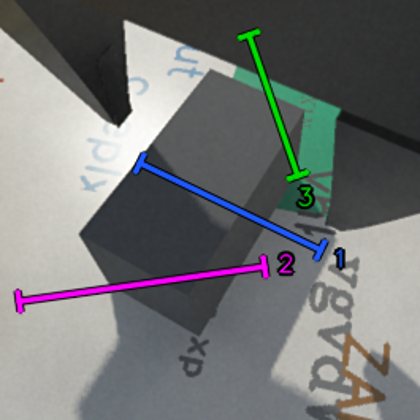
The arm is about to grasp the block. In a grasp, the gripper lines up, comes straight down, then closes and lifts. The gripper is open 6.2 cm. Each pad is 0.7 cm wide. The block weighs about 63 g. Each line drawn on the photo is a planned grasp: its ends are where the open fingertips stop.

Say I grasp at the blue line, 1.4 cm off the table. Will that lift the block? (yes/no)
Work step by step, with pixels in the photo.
Open fingertips: [139, 163] and [320, 250]
Way in: clear.
The fingers overlap it by 2.2 cm from their tips.
Width at the pads: 3.2 cm
Once gripped, the pads press on it head-on.
Weight: about 63 g
Center of mass: [205, 198], 0.3 cm horizontally from the middle of where it's gripped
The pads can hold that.
Answer: yes
